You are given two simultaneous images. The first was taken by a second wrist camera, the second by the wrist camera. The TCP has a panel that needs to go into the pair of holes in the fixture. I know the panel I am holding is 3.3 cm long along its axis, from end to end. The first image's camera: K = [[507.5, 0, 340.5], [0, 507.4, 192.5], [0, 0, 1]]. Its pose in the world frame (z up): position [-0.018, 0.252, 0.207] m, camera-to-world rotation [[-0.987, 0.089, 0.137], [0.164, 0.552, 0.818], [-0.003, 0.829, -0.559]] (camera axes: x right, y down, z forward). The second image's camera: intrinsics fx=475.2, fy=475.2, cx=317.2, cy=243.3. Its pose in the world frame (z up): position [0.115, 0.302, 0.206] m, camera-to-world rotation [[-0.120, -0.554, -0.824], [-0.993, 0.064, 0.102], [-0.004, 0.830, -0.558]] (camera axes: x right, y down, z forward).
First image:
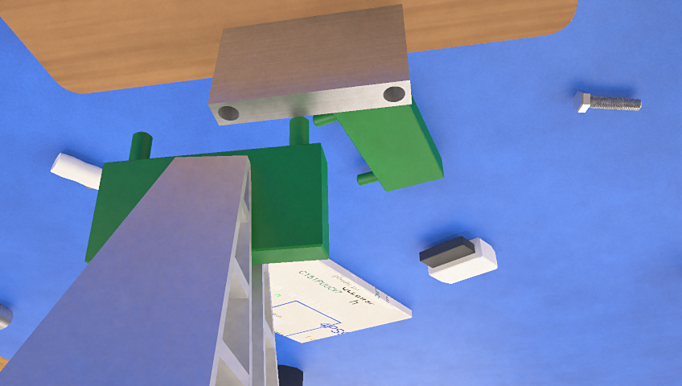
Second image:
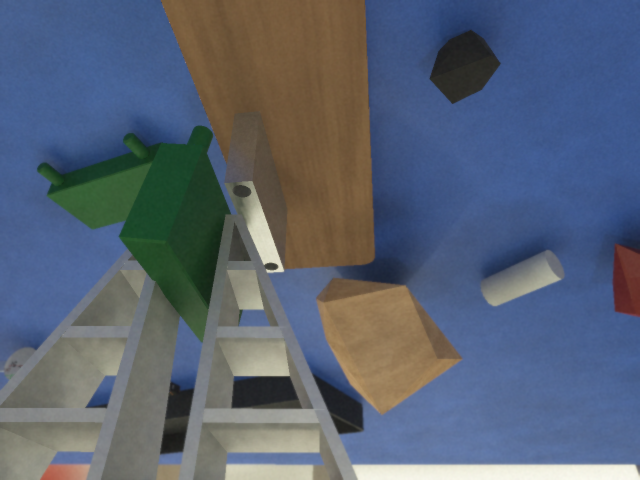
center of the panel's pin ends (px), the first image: (220, 127)
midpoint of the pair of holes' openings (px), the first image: (309, 104)
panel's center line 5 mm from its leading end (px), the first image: (218, 145)
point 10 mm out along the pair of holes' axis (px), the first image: (307, 138)
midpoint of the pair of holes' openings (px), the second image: (258, 233)
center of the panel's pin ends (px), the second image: (225, 186)
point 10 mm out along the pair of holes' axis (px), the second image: (255, 262)
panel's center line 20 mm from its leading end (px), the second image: (203, 252)
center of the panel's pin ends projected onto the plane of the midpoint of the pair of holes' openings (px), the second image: (225, 184)
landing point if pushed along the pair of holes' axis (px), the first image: (220, 124)

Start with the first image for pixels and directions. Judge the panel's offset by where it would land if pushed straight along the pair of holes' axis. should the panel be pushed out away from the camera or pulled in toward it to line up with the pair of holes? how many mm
pulled in toward the camera, 11.2 mm

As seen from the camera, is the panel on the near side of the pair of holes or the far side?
far

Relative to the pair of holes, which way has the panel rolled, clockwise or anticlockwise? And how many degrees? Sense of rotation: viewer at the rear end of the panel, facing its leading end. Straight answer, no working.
2.0° clockwise

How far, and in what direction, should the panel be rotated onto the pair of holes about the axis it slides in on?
2.0 degrees counterclockwise

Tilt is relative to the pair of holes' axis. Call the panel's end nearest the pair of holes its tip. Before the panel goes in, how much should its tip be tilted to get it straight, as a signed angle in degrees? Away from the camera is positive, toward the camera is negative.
+8.0°

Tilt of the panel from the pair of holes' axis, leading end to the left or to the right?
left

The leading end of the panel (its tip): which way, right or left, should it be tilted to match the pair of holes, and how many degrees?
Right, 3.6°

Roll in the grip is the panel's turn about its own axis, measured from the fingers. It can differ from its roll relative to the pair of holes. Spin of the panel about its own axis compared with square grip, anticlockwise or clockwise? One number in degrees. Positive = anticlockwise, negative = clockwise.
4.8

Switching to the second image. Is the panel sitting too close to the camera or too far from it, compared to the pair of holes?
Too close

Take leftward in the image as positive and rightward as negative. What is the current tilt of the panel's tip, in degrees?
-8.2°
